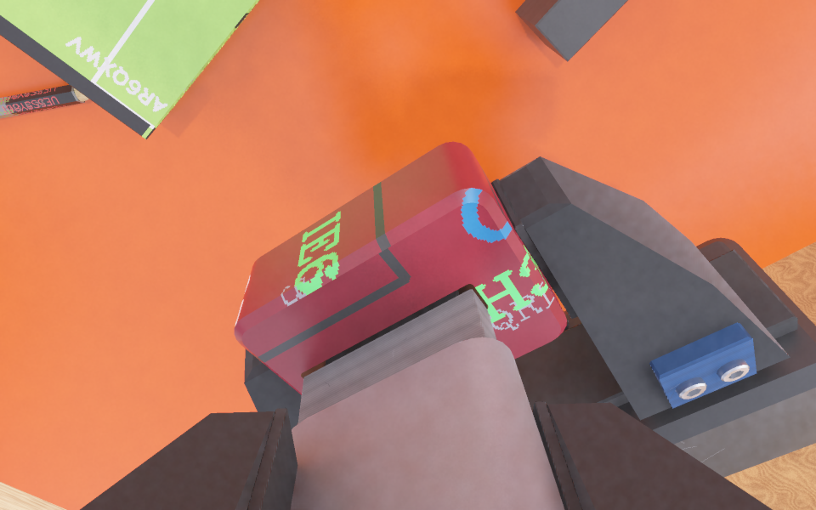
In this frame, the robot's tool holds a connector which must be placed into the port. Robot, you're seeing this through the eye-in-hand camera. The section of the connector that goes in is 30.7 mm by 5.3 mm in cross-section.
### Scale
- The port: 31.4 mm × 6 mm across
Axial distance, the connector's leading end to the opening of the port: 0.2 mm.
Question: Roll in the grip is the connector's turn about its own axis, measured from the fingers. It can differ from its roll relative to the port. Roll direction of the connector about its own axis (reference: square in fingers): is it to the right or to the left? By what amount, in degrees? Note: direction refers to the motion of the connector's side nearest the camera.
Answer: Left, 31 degrees

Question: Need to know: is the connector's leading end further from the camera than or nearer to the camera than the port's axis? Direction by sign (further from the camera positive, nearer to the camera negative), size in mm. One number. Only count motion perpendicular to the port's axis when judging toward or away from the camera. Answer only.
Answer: 0.2

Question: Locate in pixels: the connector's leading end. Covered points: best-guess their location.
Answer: [392, 344]

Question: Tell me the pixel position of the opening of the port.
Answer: [391, 342]

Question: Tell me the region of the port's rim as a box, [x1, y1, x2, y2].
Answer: [298, 282, 490, 394]

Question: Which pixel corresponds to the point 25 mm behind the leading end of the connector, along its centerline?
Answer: [403, 499]

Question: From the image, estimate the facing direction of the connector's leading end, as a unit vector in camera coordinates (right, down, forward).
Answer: [-0.07, -0.56, 0.82]

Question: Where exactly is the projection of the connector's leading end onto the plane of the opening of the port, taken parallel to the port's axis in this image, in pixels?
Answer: [392, 343]
